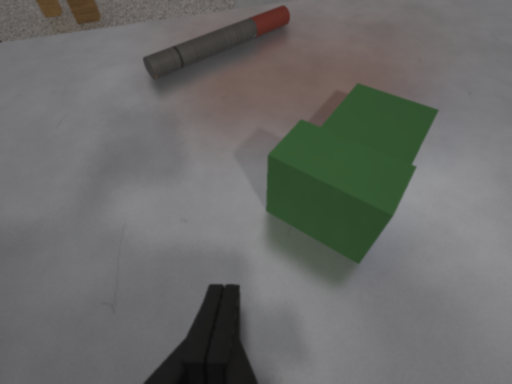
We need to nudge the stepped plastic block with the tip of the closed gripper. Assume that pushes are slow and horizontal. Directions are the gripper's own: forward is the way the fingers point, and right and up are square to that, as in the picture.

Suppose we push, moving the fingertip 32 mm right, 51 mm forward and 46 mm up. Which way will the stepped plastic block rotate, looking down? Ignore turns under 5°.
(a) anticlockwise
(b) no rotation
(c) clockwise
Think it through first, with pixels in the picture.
The push goes from (225, 310) to (296, 171).
In the picture, it goes mostly up.
The center of mass is at (353, 161). Projected to the push's height, it's at (350, 169).
The push's line passes left of the center of mass.
Pushing up, left of the center of mass, turns it clockwise.
Answer: c
